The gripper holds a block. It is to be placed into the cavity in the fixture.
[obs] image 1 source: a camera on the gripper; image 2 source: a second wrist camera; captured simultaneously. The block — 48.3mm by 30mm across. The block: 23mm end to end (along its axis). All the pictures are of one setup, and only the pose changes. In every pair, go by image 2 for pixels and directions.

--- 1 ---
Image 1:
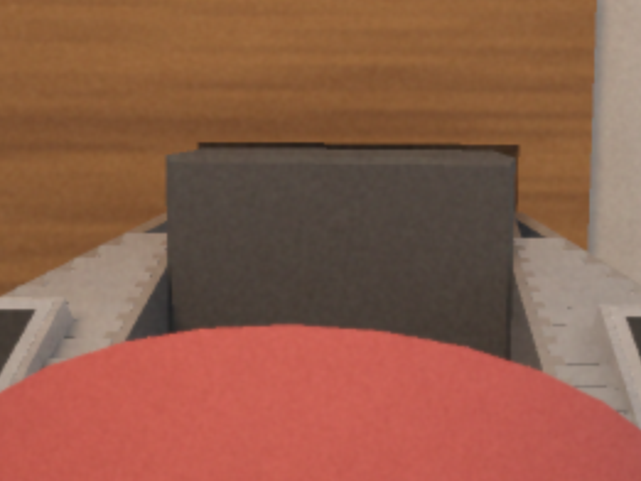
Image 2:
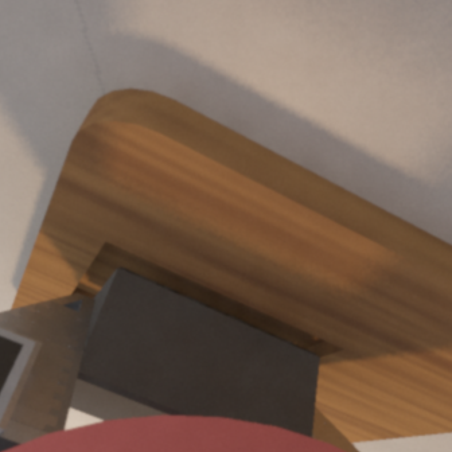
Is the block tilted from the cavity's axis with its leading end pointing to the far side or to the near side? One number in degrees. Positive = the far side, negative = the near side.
0.0

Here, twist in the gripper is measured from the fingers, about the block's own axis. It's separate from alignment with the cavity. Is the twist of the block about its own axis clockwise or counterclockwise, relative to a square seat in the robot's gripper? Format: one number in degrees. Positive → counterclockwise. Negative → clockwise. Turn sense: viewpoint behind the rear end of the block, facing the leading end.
0.0

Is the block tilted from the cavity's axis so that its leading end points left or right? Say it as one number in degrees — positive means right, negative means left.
0.0

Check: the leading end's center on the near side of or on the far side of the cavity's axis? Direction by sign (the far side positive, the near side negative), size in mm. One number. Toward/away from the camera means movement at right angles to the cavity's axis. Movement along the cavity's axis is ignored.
2.7

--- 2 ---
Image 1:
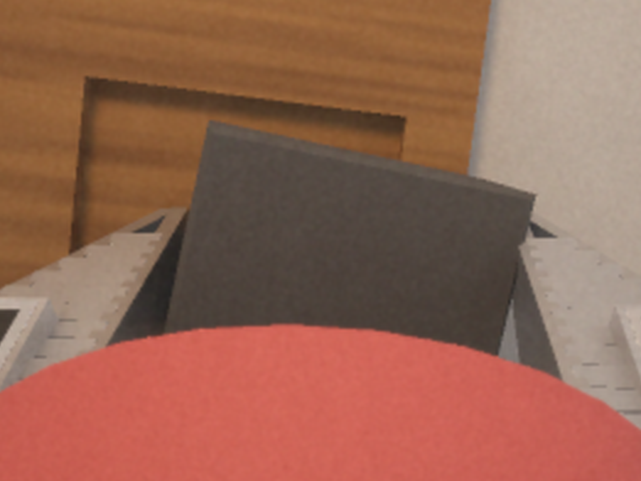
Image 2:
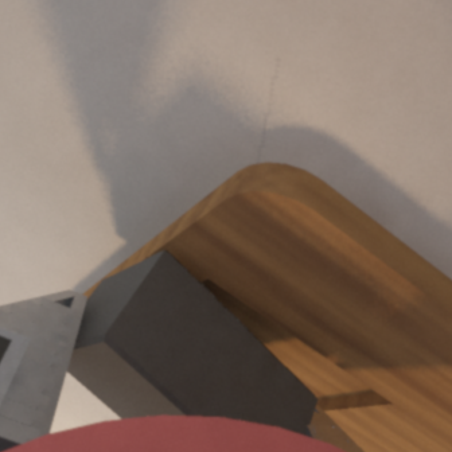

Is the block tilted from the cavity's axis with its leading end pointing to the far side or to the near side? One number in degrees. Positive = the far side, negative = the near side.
3.5

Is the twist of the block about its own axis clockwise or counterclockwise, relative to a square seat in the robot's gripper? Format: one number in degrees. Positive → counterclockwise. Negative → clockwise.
-12.5

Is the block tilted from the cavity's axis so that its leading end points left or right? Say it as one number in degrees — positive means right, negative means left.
7.3

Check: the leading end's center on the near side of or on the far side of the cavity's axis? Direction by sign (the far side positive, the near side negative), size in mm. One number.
-10.9

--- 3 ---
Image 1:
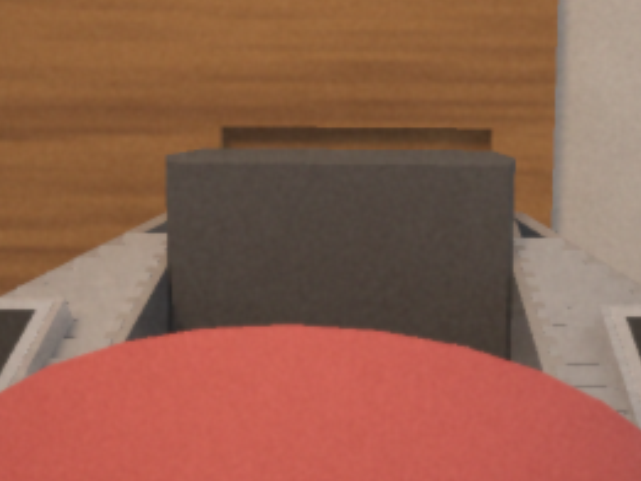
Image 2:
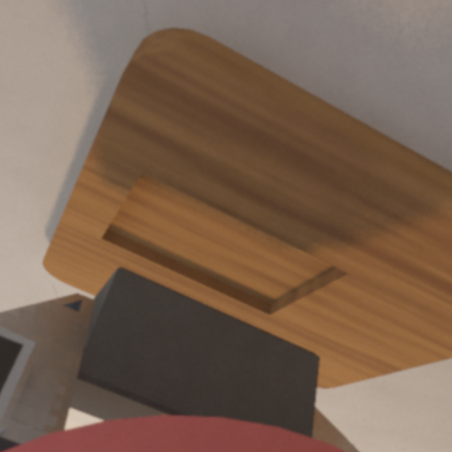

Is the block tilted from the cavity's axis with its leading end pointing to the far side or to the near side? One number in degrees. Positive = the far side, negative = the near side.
0.0

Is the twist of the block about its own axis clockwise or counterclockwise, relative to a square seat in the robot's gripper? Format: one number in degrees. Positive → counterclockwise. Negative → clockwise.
0.0

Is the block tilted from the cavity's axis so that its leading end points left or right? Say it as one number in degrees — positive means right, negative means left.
0.0

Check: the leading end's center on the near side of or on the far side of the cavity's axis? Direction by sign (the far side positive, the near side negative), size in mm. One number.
0.0

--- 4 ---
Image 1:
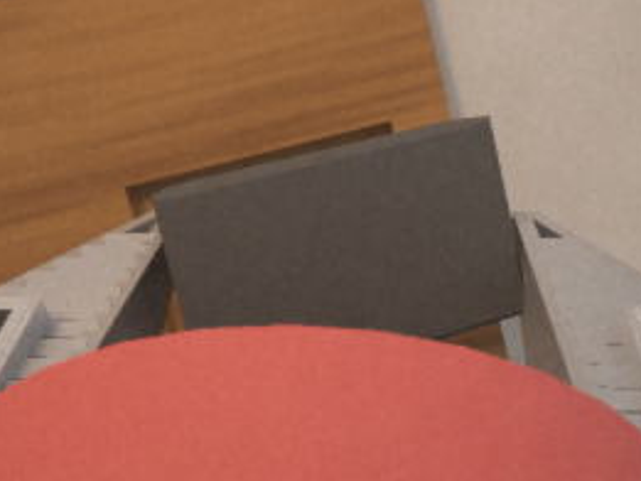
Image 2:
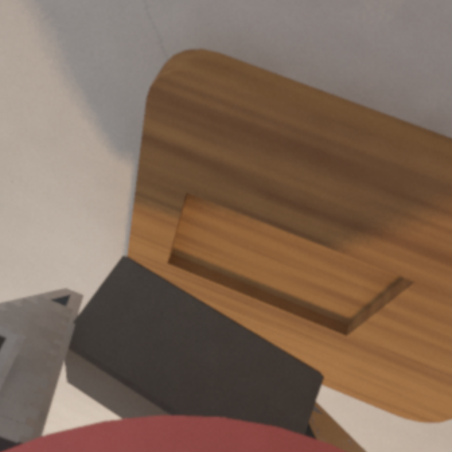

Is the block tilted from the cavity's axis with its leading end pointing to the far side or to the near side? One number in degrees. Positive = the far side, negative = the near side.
1.5

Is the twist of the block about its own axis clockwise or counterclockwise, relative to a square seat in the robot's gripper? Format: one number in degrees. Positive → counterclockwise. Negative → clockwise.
13.8

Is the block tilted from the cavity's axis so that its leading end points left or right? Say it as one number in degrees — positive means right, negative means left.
8.9

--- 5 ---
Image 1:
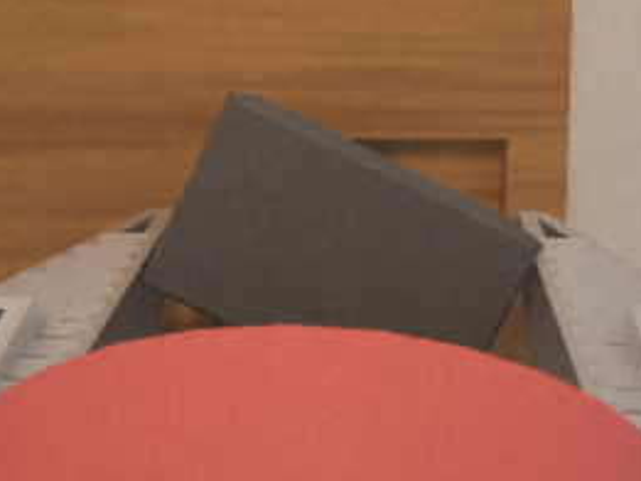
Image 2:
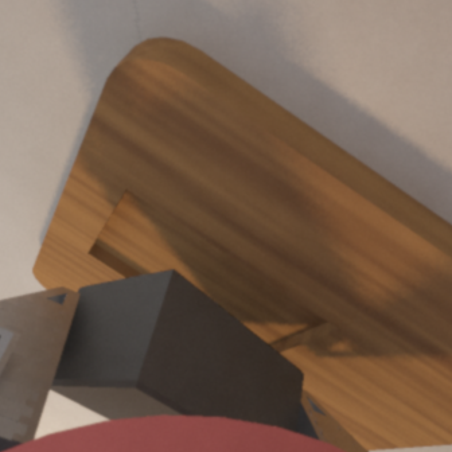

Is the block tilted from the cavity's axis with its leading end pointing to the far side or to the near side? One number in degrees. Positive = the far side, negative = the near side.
-2.0

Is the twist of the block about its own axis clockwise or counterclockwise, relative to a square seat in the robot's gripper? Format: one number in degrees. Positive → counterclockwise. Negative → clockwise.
-25.6

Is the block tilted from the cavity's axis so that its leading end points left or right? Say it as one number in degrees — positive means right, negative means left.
-9.2

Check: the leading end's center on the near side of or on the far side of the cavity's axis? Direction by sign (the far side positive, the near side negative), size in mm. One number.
2.6

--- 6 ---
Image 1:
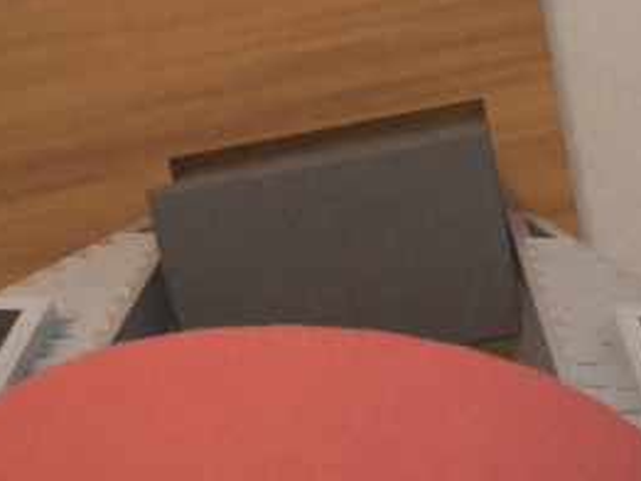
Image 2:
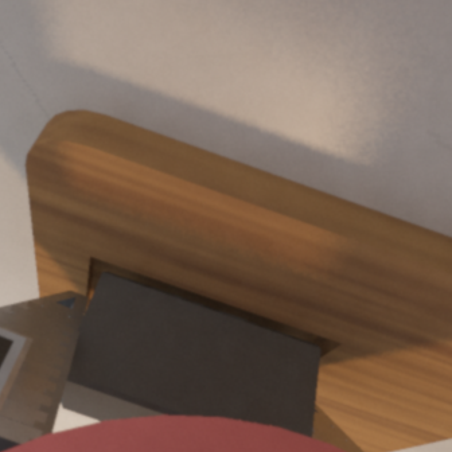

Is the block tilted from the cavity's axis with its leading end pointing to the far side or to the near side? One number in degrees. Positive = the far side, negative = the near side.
-0.1

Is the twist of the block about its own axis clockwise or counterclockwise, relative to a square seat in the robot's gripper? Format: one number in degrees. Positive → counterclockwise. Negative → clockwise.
11.4

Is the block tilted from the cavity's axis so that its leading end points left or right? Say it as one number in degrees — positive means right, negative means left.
0.2

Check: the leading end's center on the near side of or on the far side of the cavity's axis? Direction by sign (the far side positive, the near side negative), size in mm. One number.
-0.5
